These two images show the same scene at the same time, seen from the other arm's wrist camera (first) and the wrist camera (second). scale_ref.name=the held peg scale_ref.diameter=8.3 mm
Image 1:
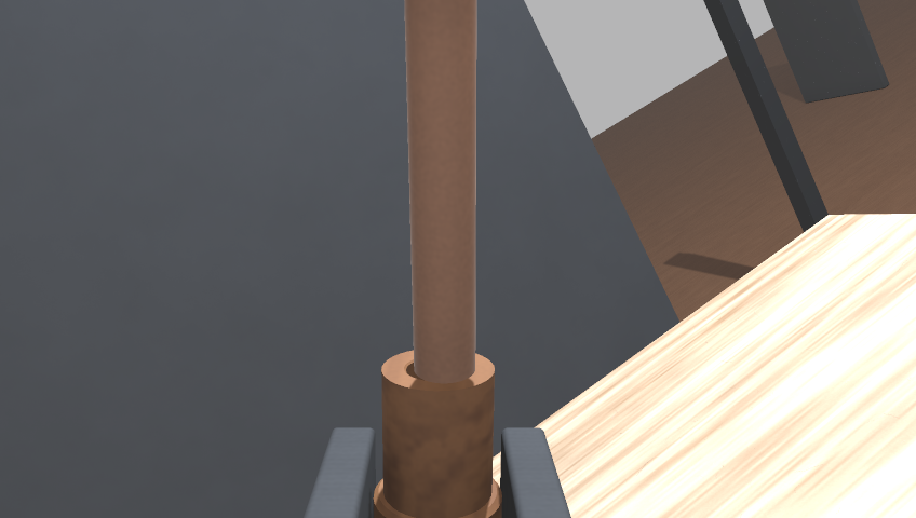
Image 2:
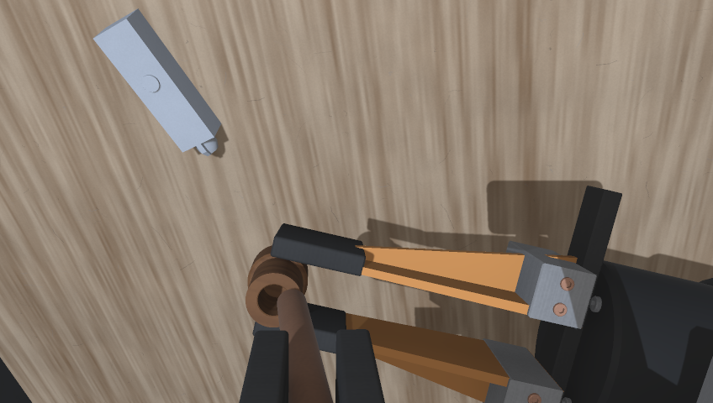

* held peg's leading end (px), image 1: (444, 368)
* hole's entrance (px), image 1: (438, 367)
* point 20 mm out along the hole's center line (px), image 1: (438, 229)
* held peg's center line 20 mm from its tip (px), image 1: (443, 226)
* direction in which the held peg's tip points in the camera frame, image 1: [0.00, 0.94, 0.34]
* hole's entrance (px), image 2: (273, 300)
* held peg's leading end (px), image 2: (291, 303)
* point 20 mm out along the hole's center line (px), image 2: (268, 324)
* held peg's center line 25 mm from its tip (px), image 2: (298, 337)
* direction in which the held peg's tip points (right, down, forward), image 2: [-0.17, -0.17, 0.97]
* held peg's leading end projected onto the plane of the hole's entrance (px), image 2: (291, 301)
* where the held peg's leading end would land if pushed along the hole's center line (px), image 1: (444, 382)

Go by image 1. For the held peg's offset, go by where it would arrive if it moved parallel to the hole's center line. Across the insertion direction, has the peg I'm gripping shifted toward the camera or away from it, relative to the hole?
It has shifted toward the camera.

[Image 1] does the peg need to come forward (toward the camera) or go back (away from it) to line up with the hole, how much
back, 5.0 mm

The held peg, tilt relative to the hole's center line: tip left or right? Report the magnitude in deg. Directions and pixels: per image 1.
1° right

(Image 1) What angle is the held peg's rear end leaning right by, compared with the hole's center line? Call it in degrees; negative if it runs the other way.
-1

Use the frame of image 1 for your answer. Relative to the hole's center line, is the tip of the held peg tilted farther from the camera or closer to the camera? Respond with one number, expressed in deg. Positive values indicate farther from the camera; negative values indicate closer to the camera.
6

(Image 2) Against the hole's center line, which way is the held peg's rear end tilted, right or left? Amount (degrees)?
6° right

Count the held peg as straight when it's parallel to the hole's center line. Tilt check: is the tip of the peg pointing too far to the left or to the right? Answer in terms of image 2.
left

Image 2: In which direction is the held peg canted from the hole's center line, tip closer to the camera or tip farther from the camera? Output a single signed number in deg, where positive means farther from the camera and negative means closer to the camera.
-1

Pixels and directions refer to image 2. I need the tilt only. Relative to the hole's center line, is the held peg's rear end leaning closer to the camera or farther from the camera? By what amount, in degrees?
1° farther
